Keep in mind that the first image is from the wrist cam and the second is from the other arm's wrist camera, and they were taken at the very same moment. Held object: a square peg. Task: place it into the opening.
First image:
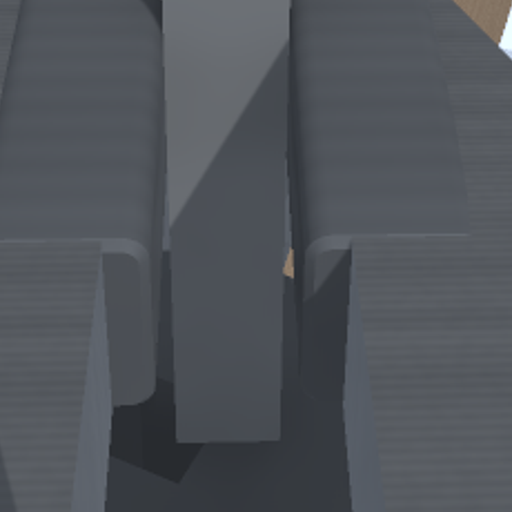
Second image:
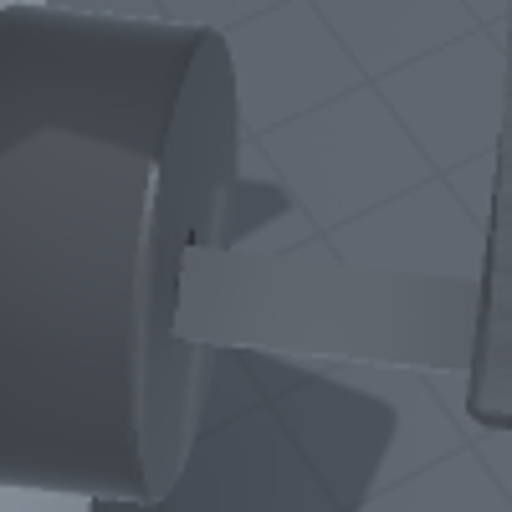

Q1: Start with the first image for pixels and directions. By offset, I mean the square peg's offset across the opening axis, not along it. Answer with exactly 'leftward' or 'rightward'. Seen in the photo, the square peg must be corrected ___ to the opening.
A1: leftward
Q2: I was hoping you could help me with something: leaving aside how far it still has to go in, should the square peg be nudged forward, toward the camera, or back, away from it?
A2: forward
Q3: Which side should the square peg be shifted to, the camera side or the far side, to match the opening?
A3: The camera side, 1.1 mm.
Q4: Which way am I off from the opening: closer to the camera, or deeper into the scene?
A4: Deeper into the scene.
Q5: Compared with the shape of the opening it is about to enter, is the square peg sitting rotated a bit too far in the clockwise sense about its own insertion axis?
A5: No
